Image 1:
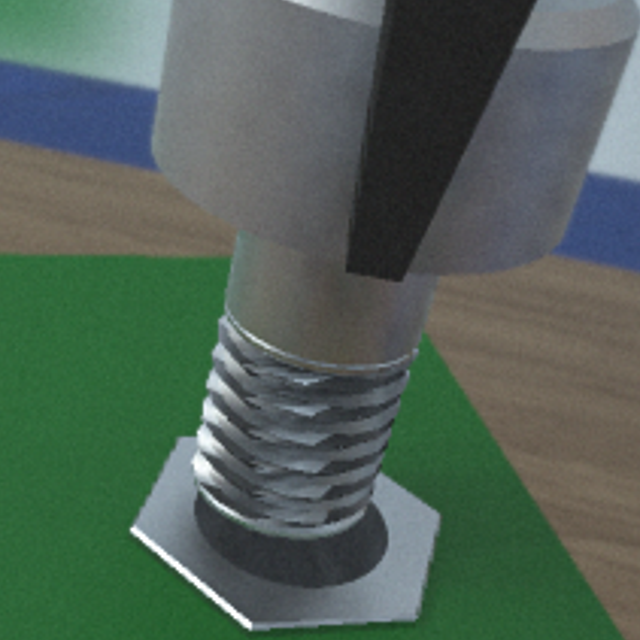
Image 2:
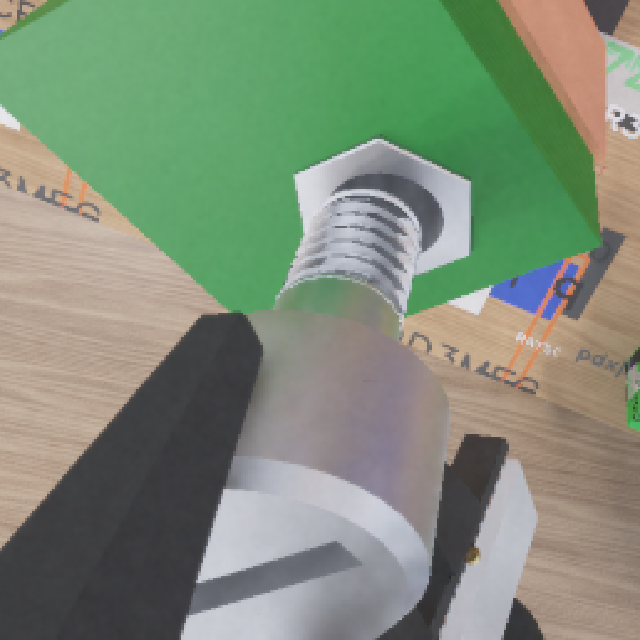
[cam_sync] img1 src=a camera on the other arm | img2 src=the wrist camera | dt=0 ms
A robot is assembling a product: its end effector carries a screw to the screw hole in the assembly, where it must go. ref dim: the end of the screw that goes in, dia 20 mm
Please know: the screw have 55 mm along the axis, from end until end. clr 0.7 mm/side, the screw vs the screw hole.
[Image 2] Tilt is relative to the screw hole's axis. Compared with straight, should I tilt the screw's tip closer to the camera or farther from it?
Closer to the camera.

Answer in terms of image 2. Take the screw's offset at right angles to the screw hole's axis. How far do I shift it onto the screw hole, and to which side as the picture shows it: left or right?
2 mm to the right

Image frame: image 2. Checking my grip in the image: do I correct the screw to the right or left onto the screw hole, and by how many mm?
Right, 2 mm

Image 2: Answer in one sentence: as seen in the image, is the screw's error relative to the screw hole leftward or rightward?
Its error is leftward.
